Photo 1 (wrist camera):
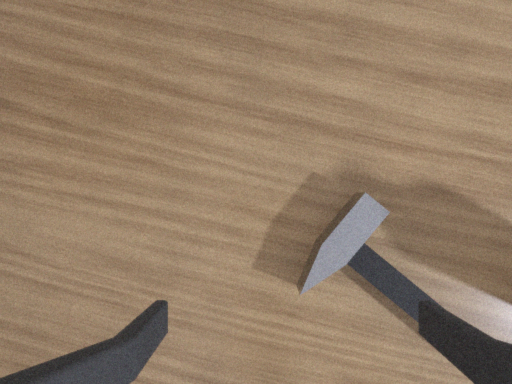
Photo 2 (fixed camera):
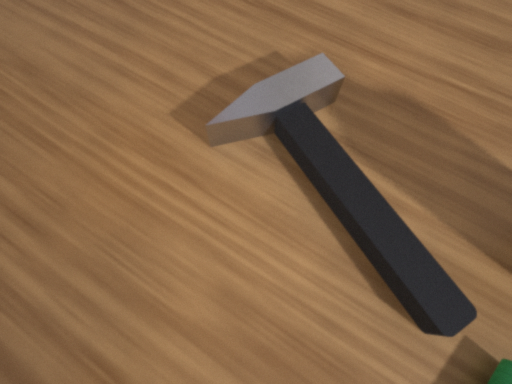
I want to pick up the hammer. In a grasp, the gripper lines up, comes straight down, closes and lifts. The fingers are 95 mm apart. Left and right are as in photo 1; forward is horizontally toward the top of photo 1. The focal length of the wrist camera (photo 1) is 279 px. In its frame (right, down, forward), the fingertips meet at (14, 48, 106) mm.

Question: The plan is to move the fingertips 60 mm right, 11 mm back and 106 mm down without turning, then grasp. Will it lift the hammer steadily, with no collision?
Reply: No
